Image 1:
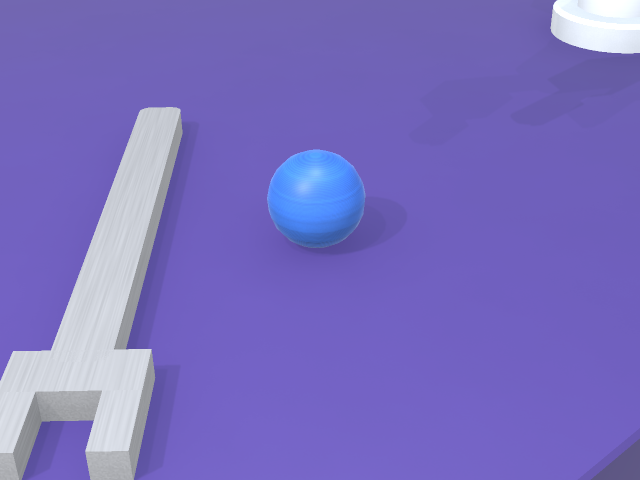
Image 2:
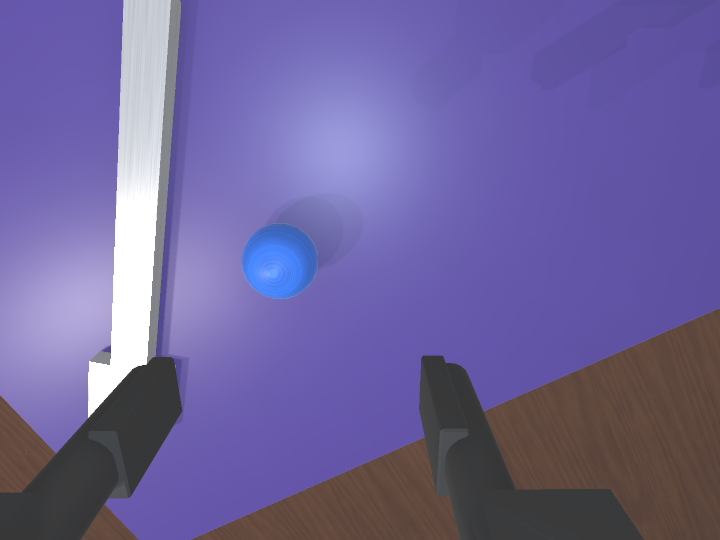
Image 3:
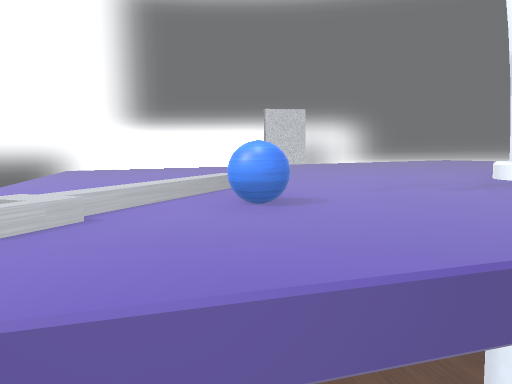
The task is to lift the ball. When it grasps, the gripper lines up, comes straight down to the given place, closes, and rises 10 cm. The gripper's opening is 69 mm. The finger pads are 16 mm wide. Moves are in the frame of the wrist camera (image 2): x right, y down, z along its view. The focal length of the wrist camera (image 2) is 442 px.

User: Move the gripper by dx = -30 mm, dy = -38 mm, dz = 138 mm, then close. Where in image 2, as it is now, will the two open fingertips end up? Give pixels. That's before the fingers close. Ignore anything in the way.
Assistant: (222, 260) and (338, 260)

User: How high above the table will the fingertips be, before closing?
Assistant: 24 mm

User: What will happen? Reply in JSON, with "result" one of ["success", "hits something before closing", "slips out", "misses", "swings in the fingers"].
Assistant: {"result": "success"}

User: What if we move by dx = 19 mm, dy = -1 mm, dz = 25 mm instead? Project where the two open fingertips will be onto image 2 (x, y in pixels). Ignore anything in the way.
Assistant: (264, 361) and (465, 360)

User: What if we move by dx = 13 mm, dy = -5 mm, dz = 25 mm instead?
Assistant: (247, 350) and (448, 349)
